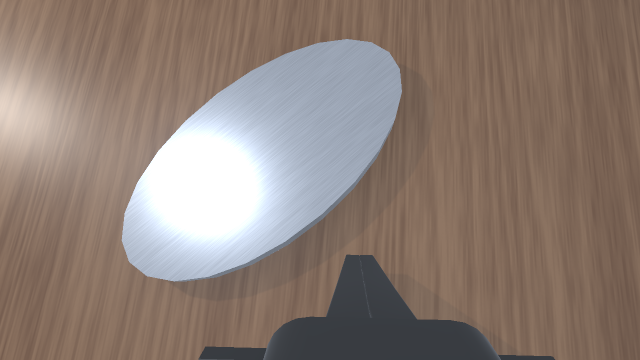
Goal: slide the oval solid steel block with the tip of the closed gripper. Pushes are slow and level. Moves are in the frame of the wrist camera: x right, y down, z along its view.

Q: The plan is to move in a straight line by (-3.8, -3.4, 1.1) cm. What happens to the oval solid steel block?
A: It slides, and turns clockwise by about 10° (seen from above).

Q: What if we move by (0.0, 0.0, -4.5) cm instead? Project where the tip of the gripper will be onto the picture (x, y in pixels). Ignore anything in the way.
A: (373, 301)
